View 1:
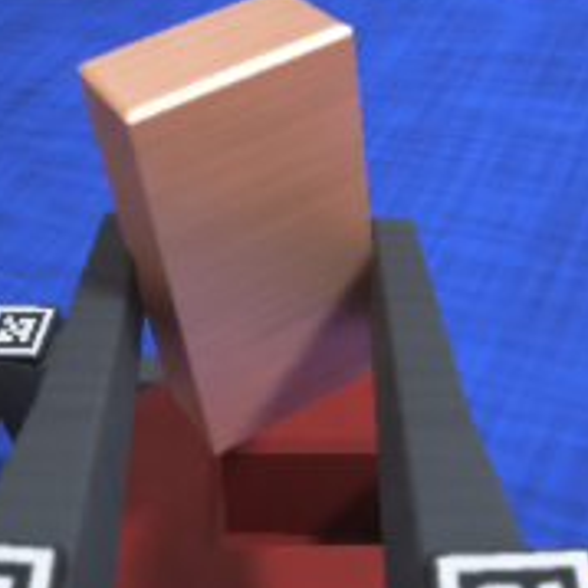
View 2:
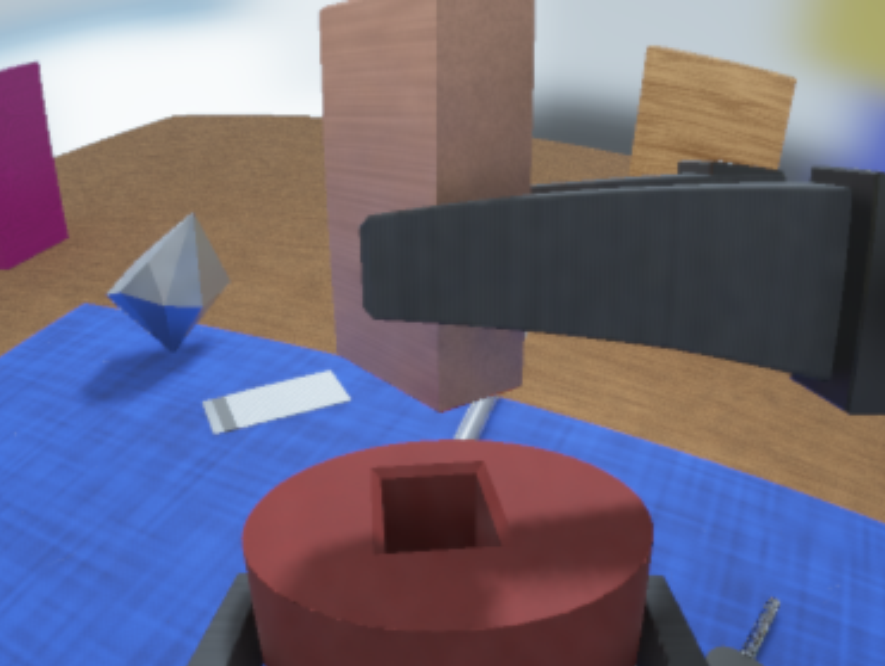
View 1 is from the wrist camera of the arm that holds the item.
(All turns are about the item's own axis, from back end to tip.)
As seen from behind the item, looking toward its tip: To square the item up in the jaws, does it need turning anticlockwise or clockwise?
clockwise
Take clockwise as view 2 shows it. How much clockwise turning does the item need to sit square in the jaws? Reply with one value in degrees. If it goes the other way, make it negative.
31.0
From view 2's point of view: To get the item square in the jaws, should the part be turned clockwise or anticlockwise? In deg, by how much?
31.0 degrees clockwise
